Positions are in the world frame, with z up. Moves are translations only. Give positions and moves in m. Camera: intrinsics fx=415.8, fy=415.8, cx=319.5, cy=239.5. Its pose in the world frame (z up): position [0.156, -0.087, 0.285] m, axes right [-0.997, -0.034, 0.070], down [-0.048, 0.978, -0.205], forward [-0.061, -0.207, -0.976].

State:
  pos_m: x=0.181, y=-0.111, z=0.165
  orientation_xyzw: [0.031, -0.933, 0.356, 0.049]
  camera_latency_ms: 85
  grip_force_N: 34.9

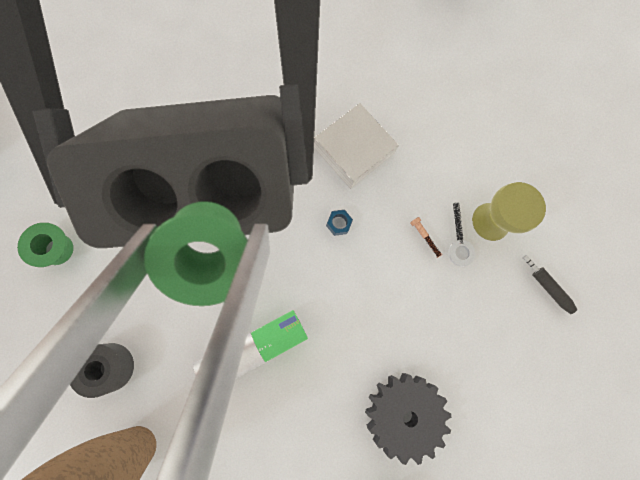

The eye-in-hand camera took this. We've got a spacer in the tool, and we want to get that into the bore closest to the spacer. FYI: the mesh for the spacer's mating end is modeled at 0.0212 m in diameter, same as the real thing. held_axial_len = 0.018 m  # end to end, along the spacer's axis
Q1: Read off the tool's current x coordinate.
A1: 0.181 m
